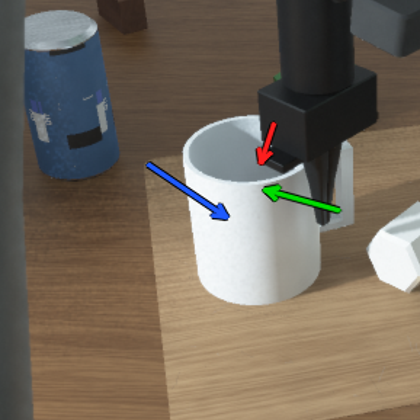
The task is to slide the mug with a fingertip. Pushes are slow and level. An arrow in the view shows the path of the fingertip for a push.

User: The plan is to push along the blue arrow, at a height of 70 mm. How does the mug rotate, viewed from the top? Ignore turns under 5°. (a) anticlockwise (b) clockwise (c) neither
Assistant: a
